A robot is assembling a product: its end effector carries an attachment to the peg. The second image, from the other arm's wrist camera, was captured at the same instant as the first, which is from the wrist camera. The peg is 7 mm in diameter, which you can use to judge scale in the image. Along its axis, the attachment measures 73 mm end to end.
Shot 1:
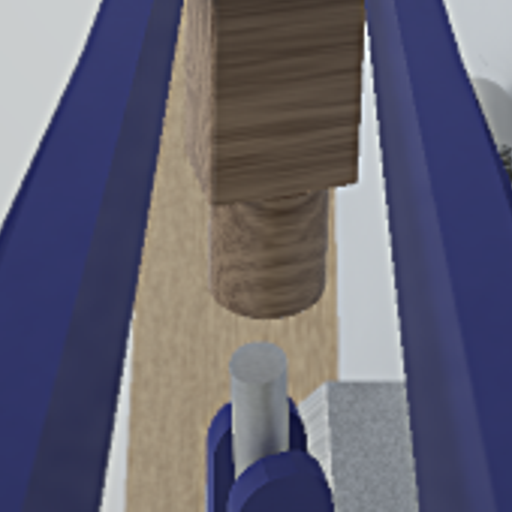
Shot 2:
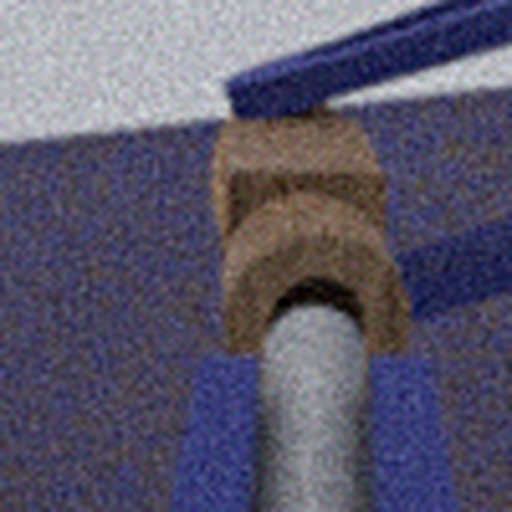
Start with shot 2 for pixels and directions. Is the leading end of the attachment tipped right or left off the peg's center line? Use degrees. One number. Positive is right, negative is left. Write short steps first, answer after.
Leading end at (318, 323)
50 mm back along its center line: (289, 200)
If it were straight, that would be at (318, 163)
The difference has a component of 29.2 px left
At about 10.41 px/mm, that's 29.2 / 10.41 = 2.8 mm
Its rear end leans asin(2.8 / 50) = 3° that way, so its leading end points right
Answer: 3
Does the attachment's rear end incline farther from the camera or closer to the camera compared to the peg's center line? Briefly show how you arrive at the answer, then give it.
Leading end at (318, 323)
50 mm back along its center line: (289, 200)
If it were straight, that would be at (318, 163)
The difference has a component of 36.7 px farther from the camera
At about 10.09 px/mm, that's 36.7 / 10.09 = 3.6 mm
Its rear end leans asin(3.6 / 50) = 4° that way, so its leading end points closer to the camera
Answer: farther
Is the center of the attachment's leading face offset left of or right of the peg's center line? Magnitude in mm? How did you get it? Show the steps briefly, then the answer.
Leading end at (318, 323), peg at (314, 355)
Gap along the axis ≈ 11.6 mm
Pushed straight on, it lands at (318, 374)
Its miss has a component of 3.4 px right
Scale that way ≈ 14.24 px/mm
Offset = 3.4 / 14.24 = 0.2 mm
Answer: 0.2 mm right
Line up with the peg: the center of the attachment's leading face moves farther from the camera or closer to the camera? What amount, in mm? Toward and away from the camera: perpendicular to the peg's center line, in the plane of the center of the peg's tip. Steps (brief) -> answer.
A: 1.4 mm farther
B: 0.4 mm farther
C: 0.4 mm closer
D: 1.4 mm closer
Shot 2: leading end at (318, 323), peg at (314, 355)
Shot 1: leading end at (266, 283), peg at (258, 362)
Let g be the gap along the axis, d the offset away from shot 2's camera, and s the offset to the right in shot 2
s ≈ 0.2 mm
In shot 2 it looks 2.4 mm out along the axis: 0.32 g - 0.95 d = 2.4
In shot 1 it looks 8.6 mm out along the axis: 0.73 g + 0.17 d - 0.66 s = 8.6
Solving: g = 11.6 mm, d = 1.4 mm
Answer: D
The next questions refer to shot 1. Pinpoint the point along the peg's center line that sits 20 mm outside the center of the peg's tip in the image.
(252, 226)
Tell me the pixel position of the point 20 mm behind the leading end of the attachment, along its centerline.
(271, 133)
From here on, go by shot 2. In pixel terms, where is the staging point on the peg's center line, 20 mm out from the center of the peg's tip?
(315, 273)
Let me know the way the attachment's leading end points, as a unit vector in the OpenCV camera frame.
[0.08, 0.23, -0.97]
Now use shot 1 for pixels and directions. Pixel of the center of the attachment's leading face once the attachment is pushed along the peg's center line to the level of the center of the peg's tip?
(269, 360)
